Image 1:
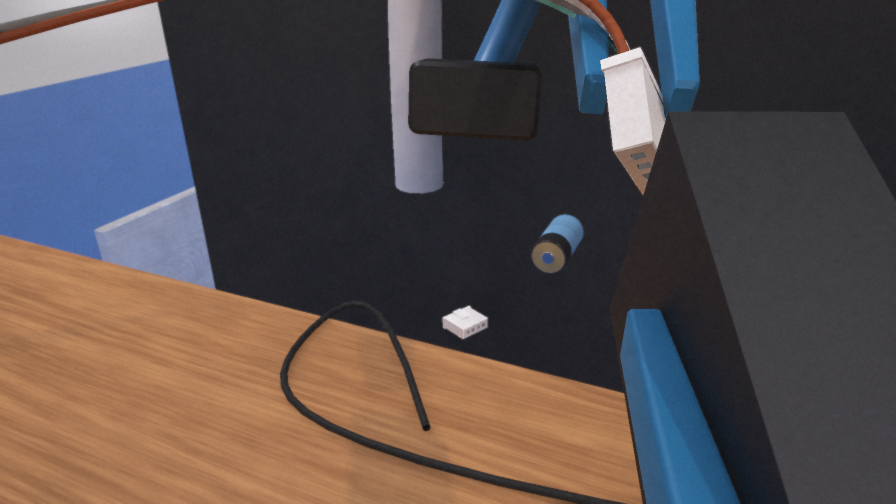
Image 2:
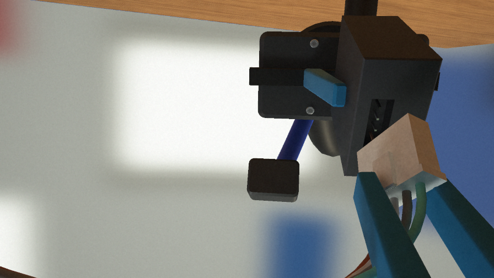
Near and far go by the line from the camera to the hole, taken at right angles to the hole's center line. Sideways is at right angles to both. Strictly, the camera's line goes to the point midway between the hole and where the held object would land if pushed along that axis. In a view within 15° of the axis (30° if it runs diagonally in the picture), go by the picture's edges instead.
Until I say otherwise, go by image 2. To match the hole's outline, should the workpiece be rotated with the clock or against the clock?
against
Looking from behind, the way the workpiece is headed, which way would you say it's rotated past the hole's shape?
Clockwise.
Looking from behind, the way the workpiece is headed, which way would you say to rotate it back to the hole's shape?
Counterclockwise.
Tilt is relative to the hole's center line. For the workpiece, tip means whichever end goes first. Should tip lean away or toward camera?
away
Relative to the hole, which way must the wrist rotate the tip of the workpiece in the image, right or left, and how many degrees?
Left, 10 degrees
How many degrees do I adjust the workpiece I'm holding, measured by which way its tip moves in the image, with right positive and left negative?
-10°
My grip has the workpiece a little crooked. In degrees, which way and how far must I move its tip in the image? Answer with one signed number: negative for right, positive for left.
10°
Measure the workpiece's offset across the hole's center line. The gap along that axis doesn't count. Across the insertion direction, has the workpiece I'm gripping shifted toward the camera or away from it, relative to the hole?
It has shifted toward the camera.
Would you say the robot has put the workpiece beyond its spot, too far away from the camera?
No
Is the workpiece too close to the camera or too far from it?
Too close
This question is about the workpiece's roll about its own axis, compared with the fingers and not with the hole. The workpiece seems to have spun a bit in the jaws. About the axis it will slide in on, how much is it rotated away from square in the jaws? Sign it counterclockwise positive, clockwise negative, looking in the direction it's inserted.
-26°
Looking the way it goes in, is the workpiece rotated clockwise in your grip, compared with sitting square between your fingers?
Yes
